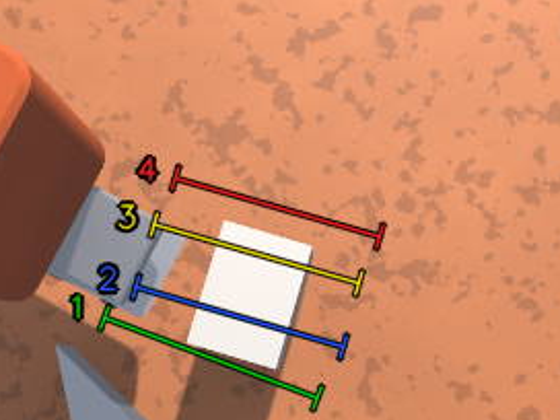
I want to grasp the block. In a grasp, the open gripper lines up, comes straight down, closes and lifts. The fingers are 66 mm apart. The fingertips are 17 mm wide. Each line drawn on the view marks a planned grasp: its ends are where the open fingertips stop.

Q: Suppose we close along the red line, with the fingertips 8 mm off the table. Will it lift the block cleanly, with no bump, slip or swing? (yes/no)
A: no
